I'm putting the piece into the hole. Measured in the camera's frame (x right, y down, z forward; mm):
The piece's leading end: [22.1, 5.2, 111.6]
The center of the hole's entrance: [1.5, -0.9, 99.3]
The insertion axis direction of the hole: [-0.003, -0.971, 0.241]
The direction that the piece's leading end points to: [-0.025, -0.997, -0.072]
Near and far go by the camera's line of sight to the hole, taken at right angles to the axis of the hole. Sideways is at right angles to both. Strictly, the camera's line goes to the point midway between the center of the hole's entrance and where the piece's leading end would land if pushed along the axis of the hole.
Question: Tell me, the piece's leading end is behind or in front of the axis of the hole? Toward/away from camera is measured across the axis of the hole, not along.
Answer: behind

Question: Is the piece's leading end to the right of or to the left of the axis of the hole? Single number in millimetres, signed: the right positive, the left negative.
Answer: +18.9

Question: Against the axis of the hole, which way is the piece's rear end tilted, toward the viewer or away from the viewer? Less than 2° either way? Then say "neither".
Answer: away
